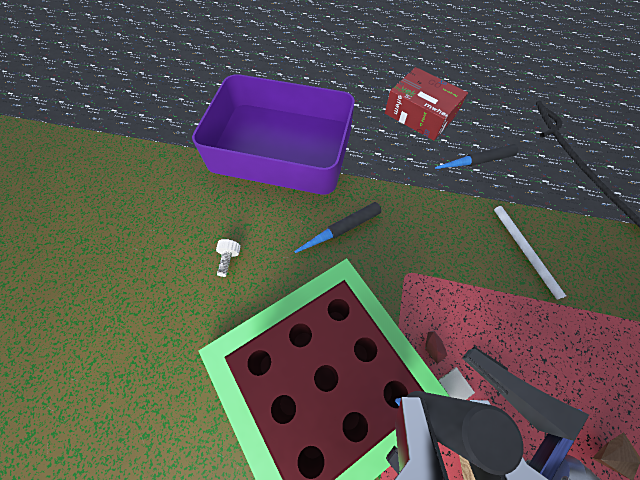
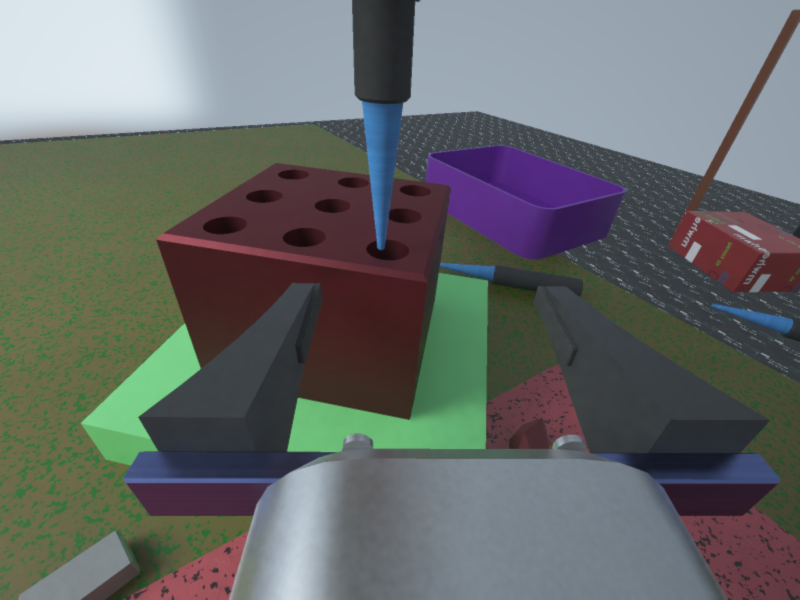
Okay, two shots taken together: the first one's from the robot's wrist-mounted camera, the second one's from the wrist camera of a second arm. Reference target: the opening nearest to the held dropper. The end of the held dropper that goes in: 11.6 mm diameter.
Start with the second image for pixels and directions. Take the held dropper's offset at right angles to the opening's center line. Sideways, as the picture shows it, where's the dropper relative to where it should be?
Too far left
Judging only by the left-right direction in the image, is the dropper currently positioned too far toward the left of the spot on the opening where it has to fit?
Yes
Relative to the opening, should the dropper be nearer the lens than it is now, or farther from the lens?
Farther
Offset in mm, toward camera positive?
2 mm
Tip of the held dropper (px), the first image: (397, 400)
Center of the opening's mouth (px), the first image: (395, 394)
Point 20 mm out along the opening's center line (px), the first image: (404, 396)
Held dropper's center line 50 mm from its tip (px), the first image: (422, 410)
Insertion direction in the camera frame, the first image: [0.00, 0.43, 0.90]
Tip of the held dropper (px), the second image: (381, 247)
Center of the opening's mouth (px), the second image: (387, 249)
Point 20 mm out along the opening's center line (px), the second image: (390, 194)
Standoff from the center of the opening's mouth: 2 mm
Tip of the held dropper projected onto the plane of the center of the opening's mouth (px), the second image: (381, 252)
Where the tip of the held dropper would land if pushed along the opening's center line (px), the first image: (396, 400)
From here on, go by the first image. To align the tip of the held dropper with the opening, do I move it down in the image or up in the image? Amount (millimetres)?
Up, 3 mm
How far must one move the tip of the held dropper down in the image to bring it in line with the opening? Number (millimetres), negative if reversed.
-3
